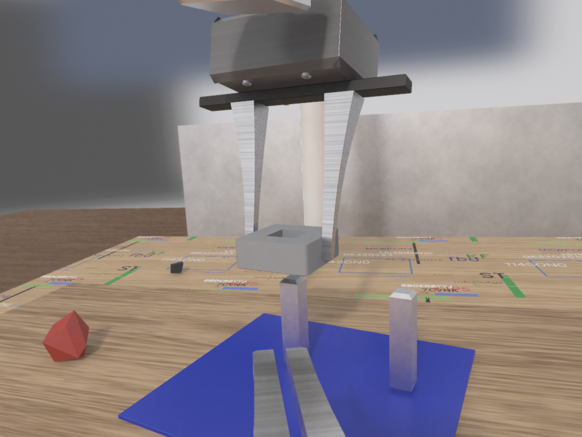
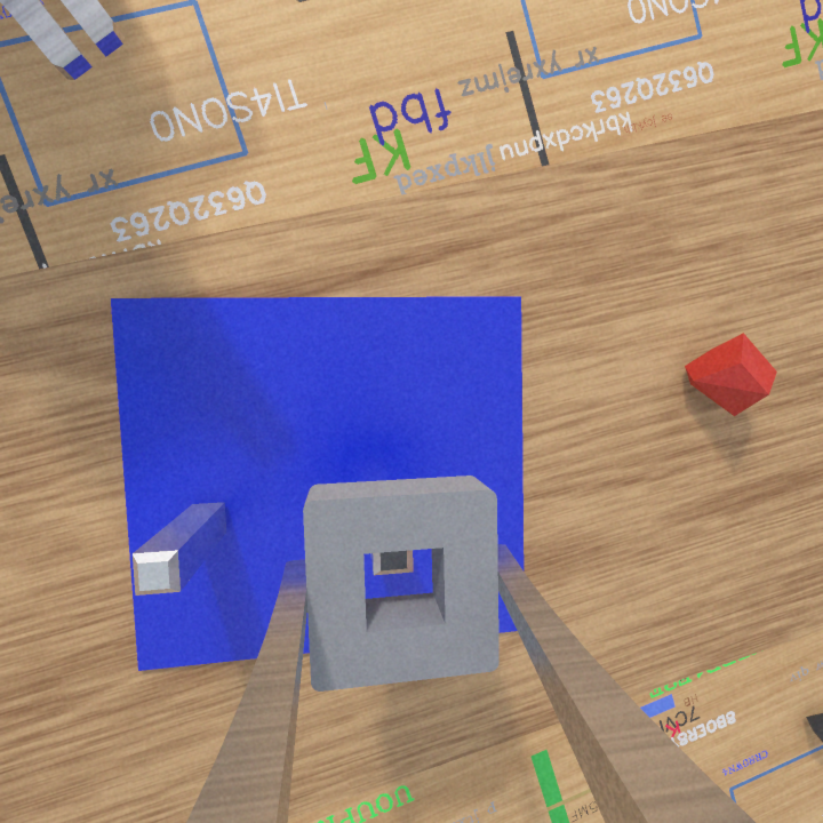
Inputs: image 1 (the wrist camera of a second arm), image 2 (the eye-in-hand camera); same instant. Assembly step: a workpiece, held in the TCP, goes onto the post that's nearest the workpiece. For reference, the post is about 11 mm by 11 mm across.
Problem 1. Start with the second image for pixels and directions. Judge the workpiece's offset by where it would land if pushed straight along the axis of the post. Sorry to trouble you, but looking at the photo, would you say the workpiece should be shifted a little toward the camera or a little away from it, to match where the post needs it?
away
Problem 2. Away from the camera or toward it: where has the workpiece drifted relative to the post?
Toward it
